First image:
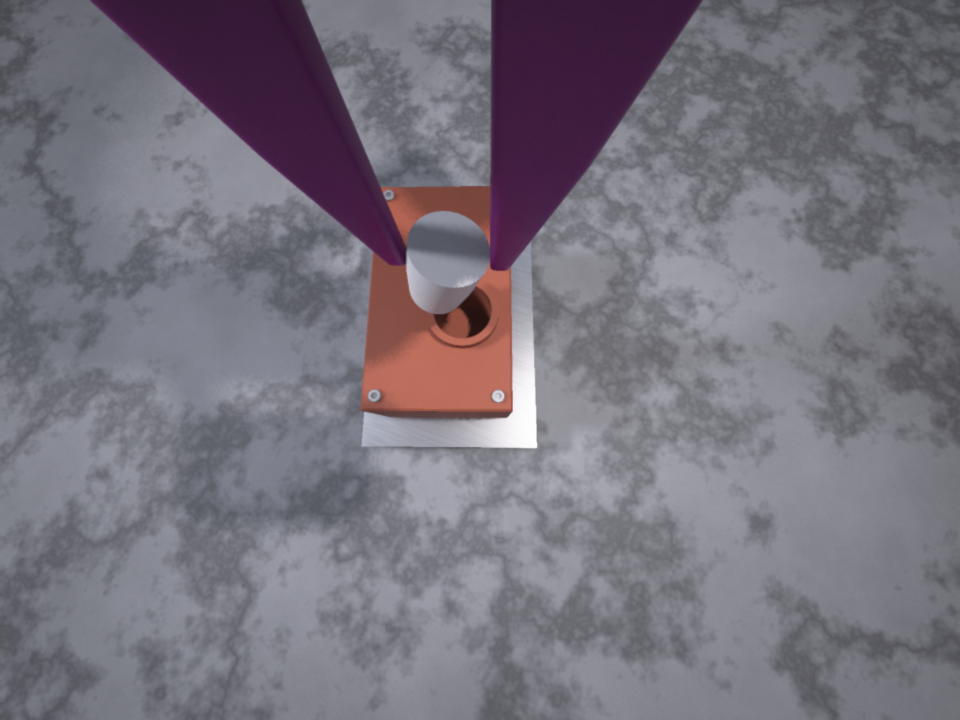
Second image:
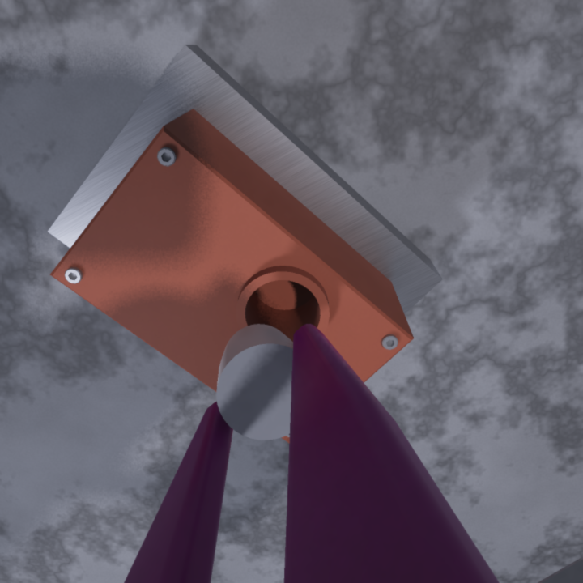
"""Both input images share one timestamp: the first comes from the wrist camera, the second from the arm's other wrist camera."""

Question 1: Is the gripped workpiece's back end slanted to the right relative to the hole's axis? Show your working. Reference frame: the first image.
Leading end at [437, 288]
20 mm back along its center line: [446, 258]
If it were straight, that would be at [427, 259]
The difference has a component of 19.2 px to the right
At about 3.54 px/mm, that's 19.2 / 3.54 = 5.4 mm
Its back end leans asin(5.4 / 20) = 16° that way, so its leading end points to the left
So: yes
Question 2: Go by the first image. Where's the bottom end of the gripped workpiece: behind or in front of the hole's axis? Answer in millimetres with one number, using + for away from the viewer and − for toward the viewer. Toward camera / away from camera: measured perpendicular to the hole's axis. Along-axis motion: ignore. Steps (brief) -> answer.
The first image: leading end at [437, 288], hole at [462, 310]
The second image: leading end at [258, 357], hole at [282, 314]
Let g be the gap along the axis, d the offset away from the first image's camera, and s the offset to the right in the first image
s ≈ -6.7 mm
In the first image it looks 8.9 mm out along the axis: 0.36 g + 0.93 d + 0.06 s = 8.9
In the second image it looks 11.8 mm out along the axis: 0.46 g - 0.34 d - 0.82 s = 11.8
Solving: g = 16.4 mm, d = 3.7 mm
So: 3.7
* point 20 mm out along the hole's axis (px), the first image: [458, 288]
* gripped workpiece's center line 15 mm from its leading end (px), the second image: [263, 376]
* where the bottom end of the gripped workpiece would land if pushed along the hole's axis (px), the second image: [262, 327]
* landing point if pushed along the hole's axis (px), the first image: [443, 306]
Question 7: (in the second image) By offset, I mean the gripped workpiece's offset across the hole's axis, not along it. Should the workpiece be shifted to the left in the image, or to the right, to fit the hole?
It should be shifted to the right.
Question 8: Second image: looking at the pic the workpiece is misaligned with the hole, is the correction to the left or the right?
to the right
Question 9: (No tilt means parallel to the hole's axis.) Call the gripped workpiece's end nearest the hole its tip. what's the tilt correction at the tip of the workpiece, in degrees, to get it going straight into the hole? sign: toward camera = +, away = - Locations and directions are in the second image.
+14°
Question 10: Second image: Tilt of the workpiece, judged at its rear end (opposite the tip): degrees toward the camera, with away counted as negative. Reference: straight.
14°
